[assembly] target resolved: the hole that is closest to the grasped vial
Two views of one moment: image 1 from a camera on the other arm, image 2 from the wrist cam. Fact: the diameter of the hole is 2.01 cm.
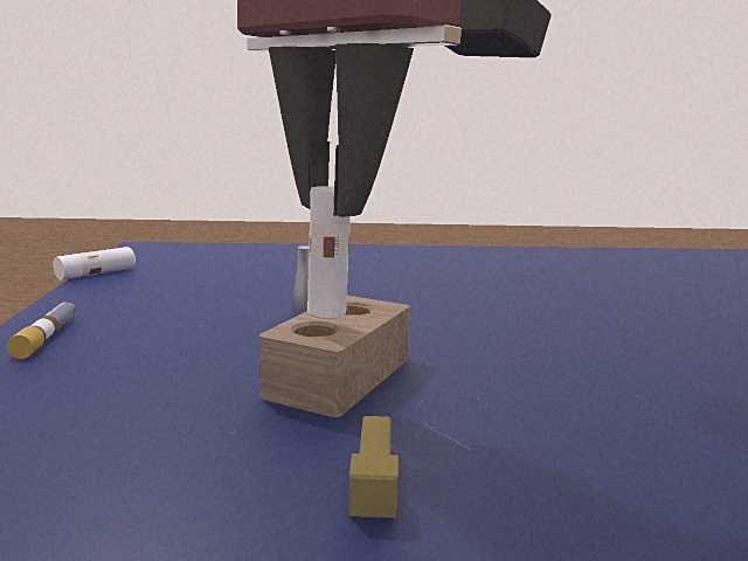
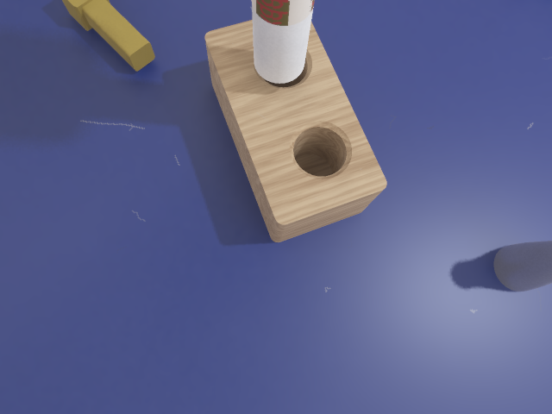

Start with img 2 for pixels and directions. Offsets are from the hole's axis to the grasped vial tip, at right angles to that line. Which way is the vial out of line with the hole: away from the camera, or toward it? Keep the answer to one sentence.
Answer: It is out of line toward the camera.
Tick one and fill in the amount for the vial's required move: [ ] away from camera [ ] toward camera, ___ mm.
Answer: Away from camera, 5.8 mm
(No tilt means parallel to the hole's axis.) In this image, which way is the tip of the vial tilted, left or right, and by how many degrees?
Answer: Right, 2 degrees
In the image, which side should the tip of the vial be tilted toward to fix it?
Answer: Left
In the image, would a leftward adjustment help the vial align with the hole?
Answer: No
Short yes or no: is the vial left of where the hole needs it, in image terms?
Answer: Yes
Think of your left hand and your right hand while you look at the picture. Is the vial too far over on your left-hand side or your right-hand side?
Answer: It's too far over on the left-hand side.
